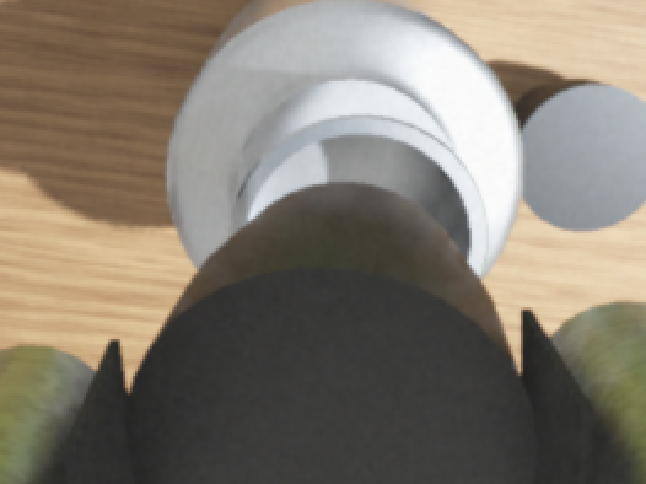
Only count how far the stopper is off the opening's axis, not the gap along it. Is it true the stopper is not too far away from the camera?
Yes

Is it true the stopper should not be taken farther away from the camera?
No

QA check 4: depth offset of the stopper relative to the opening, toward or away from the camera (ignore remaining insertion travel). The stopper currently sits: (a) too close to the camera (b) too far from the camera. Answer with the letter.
a

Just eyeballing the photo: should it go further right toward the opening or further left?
It should go further right.

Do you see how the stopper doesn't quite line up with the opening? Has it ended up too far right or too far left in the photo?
It's ended up too far left.

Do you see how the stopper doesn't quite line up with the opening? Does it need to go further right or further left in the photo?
It needs to go further right.

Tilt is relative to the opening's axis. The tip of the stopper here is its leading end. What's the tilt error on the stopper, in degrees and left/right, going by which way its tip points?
7° right

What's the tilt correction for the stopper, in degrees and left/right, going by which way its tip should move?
7° left

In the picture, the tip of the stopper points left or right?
right

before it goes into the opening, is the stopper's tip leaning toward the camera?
yes

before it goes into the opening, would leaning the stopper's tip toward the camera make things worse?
yes

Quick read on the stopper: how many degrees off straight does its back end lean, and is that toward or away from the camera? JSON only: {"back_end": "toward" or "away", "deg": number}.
{"back_end": "away", "deg": 4}
